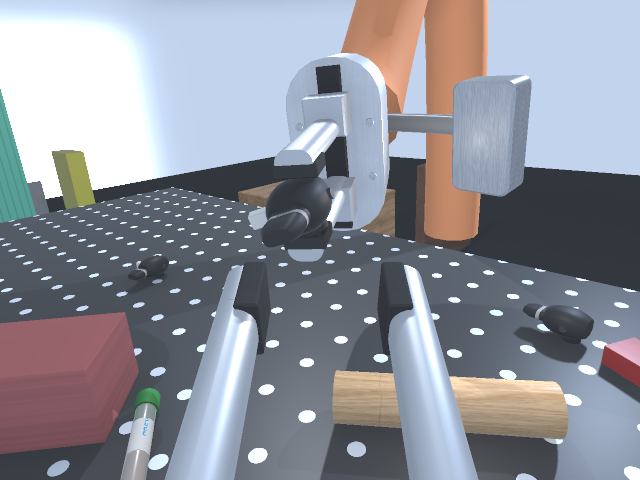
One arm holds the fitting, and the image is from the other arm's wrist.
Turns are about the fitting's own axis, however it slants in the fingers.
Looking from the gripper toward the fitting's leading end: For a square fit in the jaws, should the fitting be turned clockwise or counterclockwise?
counterclockwise
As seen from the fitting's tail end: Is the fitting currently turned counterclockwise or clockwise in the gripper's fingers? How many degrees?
16 deg clockwise
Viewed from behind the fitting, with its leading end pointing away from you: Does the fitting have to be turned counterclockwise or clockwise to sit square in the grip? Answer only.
counterclockwise
